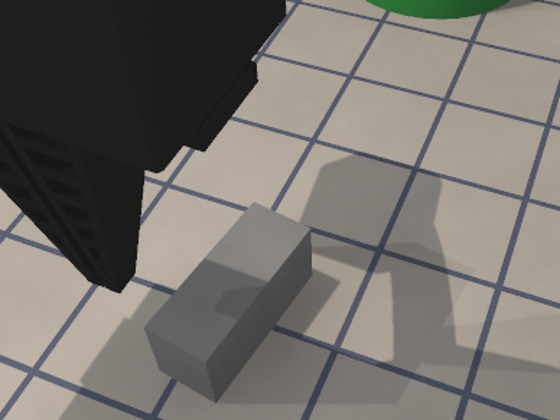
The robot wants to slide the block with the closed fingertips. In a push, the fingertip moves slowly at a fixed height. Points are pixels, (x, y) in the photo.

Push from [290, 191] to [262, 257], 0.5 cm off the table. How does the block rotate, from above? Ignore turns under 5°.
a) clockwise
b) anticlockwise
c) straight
c
